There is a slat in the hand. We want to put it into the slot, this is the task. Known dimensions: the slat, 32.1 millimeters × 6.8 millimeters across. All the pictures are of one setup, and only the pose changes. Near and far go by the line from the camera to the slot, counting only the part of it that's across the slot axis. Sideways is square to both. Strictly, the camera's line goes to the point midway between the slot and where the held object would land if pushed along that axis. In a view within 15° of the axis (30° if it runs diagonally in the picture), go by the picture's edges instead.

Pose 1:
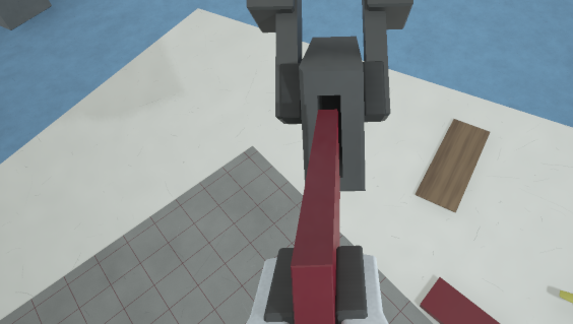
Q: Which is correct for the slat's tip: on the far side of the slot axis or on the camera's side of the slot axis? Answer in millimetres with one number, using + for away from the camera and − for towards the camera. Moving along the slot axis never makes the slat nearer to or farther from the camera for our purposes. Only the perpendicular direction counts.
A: 0
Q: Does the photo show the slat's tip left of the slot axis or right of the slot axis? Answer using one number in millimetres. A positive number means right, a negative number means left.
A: 0
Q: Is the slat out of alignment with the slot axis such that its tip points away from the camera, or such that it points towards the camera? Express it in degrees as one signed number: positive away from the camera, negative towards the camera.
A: 0
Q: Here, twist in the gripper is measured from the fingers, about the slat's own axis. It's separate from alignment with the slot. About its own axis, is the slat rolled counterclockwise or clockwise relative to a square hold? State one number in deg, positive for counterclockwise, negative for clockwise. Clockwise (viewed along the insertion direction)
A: 0
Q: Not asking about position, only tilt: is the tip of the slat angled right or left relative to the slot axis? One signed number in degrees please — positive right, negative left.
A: 0
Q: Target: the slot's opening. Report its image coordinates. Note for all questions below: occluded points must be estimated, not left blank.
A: x=330, y=137

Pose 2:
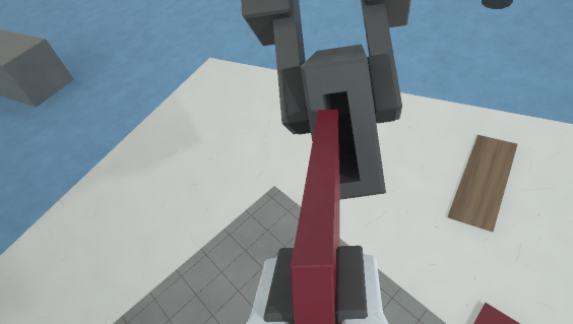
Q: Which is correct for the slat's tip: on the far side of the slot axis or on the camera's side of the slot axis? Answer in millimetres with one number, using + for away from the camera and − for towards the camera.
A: 4
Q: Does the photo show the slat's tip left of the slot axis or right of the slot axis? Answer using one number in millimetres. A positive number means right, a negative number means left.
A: -4
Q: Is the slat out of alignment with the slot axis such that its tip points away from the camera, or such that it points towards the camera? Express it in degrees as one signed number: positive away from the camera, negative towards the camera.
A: -5
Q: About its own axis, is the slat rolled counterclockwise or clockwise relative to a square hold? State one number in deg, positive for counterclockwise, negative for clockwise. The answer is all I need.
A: 0
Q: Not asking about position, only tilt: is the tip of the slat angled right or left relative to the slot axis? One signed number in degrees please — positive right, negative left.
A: -2
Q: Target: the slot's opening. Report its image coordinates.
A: x=341, y=138

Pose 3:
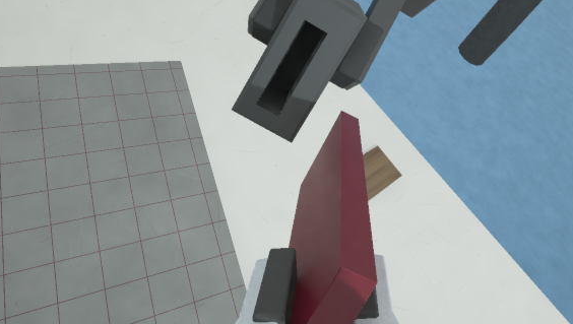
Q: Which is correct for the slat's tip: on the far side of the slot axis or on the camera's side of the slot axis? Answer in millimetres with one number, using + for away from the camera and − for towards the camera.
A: 27
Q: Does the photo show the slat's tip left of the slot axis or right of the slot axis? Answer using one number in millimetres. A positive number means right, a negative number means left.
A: 19
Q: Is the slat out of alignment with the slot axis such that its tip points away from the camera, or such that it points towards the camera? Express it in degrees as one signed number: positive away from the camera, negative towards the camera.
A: 0
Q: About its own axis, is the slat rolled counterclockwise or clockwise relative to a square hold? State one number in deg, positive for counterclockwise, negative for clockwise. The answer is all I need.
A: -29
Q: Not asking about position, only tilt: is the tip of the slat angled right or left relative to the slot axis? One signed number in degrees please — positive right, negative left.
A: 0
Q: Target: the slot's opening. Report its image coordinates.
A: x=291, y=69

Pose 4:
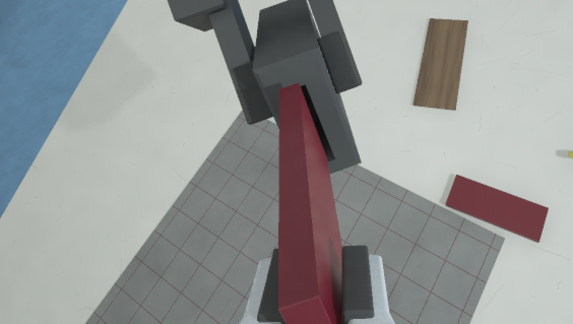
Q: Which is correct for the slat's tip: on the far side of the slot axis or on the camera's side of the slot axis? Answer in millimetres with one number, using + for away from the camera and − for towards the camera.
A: -6
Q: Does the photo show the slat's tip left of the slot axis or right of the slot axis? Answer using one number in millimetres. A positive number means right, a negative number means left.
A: -2
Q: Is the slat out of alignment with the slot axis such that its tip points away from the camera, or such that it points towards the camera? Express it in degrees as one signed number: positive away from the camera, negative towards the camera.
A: 1
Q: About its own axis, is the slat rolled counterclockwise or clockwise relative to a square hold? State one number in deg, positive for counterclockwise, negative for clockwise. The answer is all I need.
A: 15
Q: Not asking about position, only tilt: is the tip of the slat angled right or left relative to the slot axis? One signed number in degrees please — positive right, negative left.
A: 1
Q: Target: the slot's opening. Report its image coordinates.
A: x=309, y=127

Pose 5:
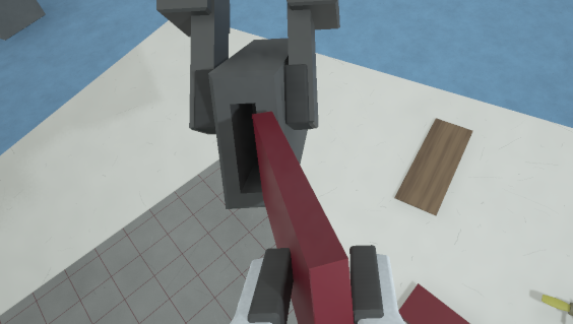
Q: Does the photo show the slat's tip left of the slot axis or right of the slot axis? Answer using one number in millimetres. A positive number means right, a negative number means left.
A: 7
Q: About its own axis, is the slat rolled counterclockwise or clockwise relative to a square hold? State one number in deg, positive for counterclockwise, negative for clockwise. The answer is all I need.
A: 3
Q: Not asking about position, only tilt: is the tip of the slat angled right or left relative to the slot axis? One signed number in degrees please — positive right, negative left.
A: -15
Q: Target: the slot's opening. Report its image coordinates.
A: x=247, y=149

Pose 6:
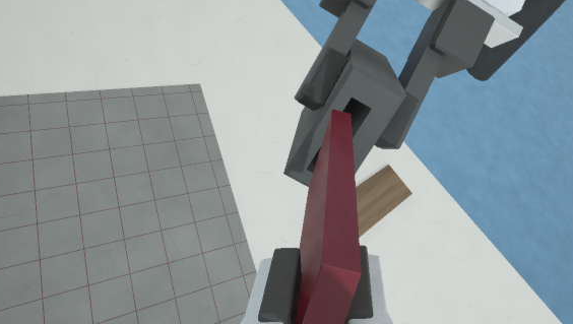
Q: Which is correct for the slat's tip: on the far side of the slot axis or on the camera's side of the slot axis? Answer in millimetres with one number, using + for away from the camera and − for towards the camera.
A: 0
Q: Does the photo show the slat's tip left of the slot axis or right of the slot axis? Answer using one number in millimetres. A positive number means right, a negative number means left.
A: -3
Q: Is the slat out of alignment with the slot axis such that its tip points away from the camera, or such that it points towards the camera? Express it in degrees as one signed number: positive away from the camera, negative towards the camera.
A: 0
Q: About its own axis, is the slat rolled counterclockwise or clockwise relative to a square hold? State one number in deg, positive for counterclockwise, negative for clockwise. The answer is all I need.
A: -18
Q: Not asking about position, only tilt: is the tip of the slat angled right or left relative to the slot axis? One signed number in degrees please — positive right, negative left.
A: 0
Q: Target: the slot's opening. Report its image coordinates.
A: x=338, y=139

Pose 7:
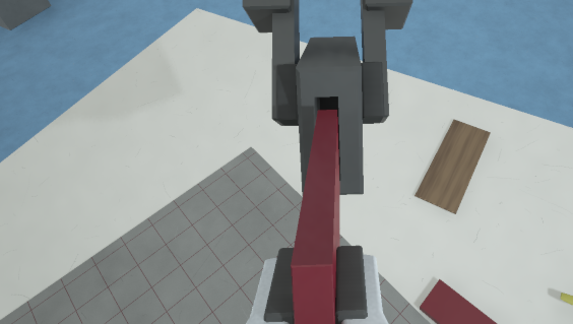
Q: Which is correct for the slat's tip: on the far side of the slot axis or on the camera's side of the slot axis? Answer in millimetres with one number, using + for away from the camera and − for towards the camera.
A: 0
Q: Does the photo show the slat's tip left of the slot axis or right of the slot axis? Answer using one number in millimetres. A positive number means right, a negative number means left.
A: 1
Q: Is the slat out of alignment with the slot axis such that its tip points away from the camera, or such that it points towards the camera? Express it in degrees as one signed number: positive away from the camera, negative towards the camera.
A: 0
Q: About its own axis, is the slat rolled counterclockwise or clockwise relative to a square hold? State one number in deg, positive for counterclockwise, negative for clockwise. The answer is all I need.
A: 0
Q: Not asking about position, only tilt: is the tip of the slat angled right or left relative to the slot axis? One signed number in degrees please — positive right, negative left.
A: 0
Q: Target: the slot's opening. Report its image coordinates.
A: x=327, y=139

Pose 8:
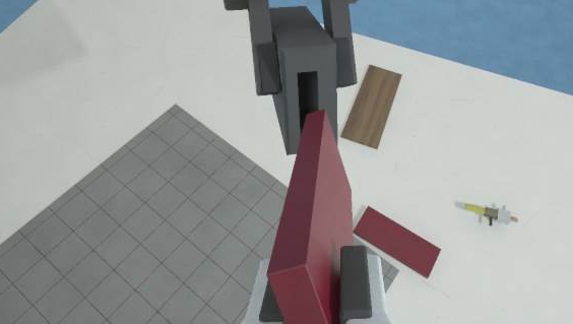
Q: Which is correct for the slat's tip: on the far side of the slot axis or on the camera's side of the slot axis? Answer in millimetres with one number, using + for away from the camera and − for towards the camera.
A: -2
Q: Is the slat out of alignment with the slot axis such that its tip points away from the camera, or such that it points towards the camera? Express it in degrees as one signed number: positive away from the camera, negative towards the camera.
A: 12
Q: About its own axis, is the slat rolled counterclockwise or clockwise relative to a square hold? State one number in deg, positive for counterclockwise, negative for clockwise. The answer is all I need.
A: 15
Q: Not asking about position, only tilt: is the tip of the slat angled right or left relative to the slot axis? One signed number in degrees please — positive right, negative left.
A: 10
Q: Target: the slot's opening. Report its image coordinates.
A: x=308, y=107
